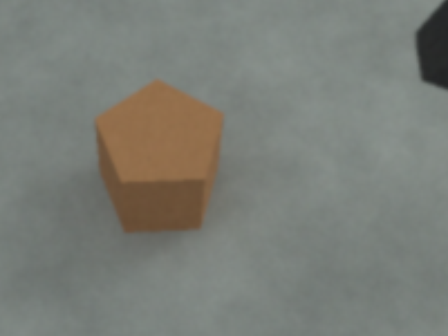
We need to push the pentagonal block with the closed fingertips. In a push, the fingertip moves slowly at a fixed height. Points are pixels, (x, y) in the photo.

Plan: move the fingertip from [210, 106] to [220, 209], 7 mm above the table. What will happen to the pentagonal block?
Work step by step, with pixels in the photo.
In the photo, it goes mostly down.
The center of mass is at [160, 161]. Projected to the push's height, it's at [160, 177].
The push's line passes right of the center of mass.
Pushing down, right of the center of mass, turns it clockwise.
Answer: It slides, and turns clockwise by about 35° (seen from above).
